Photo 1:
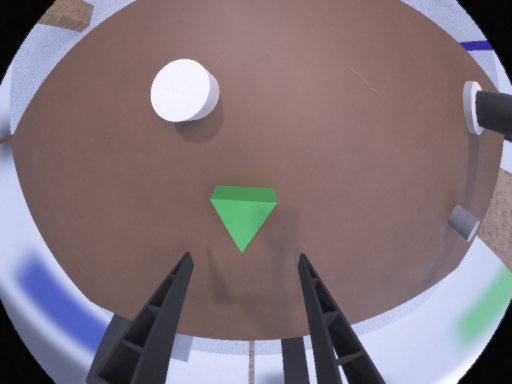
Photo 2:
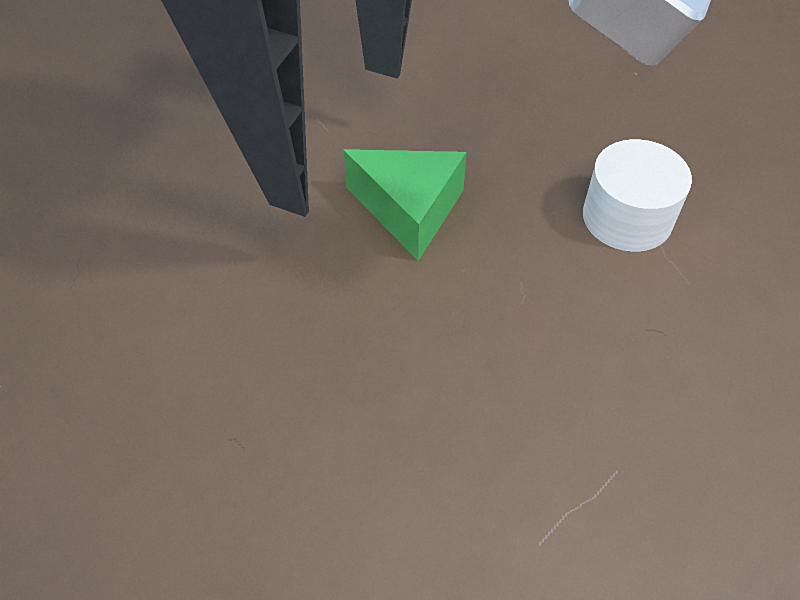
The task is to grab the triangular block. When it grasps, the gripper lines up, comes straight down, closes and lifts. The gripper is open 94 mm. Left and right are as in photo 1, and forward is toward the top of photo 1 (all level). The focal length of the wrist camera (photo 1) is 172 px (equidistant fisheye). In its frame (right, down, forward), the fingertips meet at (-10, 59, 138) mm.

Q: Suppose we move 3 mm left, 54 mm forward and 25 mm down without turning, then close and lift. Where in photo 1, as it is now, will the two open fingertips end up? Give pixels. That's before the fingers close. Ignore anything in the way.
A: (186, 191) and (298, 191)

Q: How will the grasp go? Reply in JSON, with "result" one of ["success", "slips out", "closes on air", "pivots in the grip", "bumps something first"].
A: {"result": "success"}

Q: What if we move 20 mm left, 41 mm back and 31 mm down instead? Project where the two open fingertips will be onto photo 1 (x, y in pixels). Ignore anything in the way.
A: (191, 262) and (271, 265)

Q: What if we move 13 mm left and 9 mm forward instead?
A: (176, 250) and (285, 254)

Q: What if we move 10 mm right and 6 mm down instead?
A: (203, 255) and (308, 255)

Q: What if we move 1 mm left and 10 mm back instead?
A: (194, 266) and (296, 268)

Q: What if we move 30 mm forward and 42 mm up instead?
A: (163, 272) and (319, 276)

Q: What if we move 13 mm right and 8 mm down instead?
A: (208, 253) and (311, 253)
